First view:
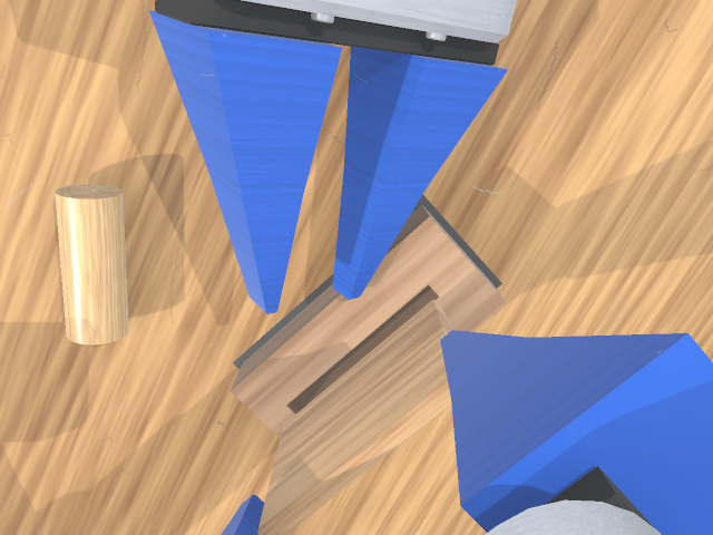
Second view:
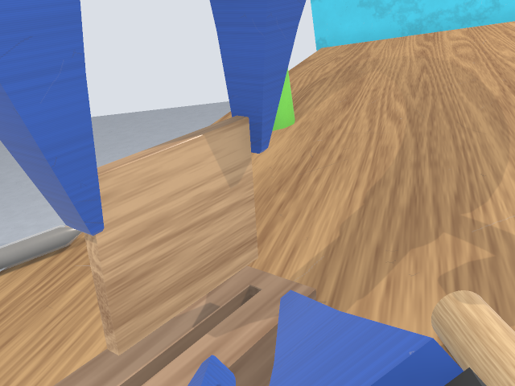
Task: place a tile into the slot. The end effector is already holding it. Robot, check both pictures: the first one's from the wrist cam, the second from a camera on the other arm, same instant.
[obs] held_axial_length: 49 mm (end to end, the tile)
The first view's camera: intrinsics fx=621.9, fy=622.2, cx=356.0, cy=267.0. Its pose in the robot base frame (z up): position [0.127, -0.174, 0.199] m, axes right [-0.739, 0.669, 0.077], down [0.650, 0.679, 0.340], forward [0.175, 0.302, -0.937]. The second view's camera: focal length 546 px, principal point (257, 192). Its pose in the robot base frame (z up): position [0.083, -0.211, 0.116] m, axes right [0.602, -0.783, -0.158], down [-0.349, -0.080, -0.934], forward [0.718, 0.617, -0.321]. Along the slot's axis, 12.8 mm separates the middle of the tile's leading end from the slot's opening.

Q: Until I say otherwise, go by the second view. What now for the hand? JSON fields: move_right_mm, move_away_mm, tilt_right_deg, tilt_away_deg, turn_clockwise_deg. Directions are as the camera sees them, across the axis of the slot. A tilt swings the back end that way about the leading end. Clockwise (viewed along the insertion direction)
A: {"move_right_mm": -0.1, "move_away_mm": 0.1, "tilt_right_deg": -1, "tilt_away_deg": 0, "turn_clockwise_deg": 0}
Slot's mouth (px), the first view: (361, 352)
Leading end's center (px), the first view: (361, 369)
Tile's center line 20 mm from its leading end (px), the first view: (361, 401)
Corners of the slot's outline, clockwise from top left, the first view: (287, 405), (428, 285), (439, 297), (298, 416)
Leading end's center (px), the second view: (192, 298)
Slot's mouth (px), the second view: (196, 333)
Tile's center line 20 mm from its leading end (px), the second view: (184, 239)
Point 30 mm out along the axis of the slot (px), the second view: (185, 248)
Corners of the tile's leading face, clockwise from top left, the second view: (107, 350), (247, 254), (258, 258), (119, 356)
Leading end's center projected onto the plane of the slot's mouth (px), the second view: (197, 333)
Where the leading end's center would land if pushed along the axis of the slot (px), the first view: (360, 352)
